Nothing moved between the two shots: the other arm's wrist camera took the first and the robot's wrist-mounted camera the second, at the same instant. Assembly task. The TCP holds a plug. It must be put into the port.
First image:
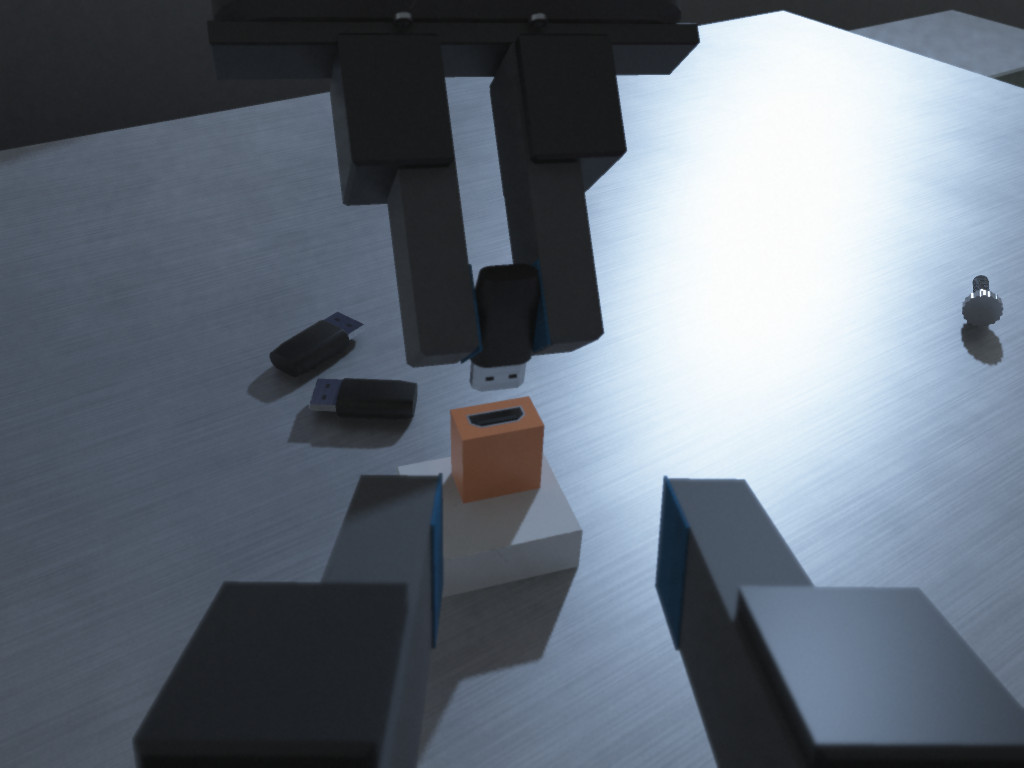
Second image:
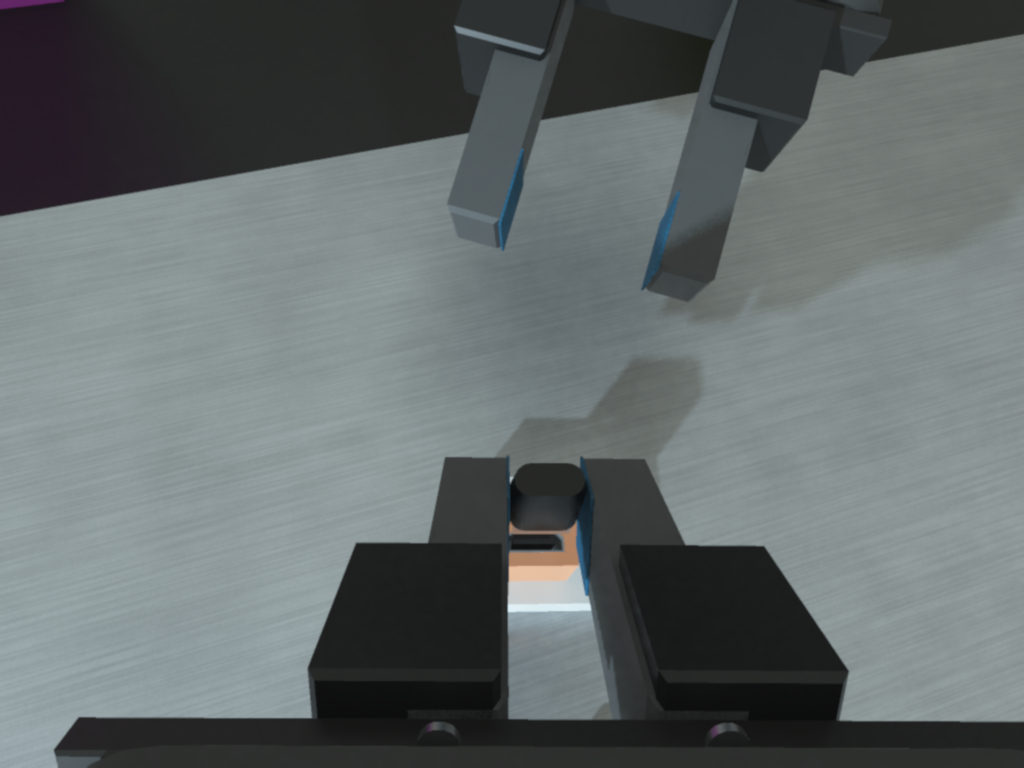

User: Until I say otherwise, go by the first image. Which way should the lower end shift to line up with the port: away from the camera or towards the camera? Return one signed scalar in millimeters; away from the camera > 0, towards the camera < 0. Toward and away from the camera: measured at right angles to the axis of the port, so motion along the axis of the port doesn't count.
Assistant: 1.2
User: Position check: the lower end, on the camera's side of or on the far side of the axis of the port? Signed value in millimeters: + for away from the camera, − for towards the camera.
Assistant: -1.2
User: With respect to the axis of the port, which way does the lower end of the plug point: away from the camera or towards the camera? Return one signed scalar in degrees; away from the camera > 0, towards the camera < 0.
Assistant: 1
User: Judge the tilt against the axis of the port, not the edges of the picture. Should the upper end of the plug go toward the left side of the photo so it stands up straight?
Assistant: Yes
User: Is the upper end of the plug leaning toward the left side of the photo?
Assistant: No
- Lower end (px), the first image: (497, 385)
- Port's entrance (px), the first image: (496, 417)
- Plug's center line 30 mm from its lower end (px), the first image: (507, 287)
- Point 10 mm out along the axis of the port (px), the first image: (497, 388)
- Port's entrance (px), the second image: (534, 540)
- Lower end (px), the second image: (540, 525)
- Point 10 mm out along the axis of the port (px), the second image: (538, 531)
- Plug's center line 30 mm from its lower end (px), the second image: (548, 485)
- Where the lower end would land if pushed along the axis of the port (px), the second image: (535, 536)
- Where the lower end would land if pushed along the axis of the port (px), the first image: (496, 420)
